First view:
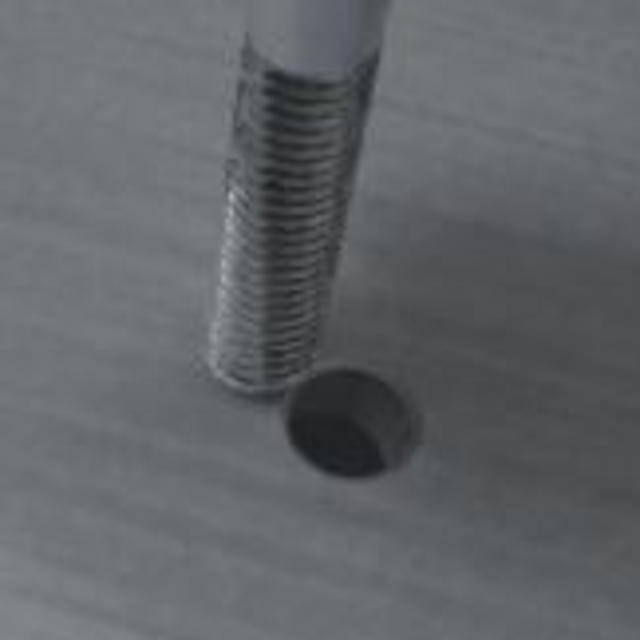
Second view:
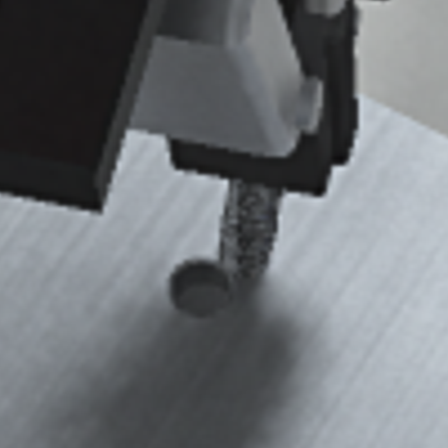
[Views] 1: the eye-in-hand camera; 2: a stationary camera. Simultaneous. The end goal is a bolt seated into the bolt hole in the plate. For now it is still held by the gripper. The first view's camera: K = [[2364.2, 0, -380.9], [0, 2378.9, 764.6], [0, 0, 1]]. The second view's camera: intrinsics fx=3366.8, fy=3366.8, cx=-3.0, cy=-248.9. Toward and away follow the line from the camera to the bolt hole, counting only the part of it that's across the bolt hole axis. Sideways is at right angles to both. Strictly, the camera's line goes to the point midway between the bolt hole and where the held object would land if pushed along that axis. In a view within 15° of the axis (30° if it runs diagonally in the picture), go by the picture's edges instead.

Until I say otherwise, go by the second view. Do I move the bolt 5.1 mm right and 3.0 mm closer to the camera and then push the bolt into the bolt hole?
No. That move goes the wrong way. Swing the bolt's top 9° left and 4° closer to the camera, pivoting on its lower end. Move the bolt 5.1 mm left and 3.0 mm closer to the camera. Then push it straight in.
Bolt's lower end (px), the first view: (259, 349)
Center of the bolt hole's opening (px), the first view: (352, 418)
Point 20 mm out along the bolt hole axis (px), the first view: (474, 199)
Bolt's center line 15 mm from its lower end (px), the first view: (294, 152)
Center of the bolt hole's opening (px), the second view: (200, 286)
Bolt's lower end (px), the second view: (244, 254)
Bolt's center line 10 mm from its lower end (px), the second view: (253, 203)
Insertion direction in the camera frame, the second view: [0.11, 0.60, 0.80]
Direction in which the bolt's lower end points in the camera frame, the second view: [-0.04, 0.66, 0.75]
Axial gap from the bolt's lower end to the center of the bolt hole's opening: 0.6 mm
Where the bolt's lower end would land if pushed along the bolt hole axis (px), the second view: (244, 256)
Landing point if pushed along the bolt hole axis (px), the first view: (257, 354)

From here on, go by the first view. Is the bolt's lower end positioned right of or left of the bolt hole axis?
Left
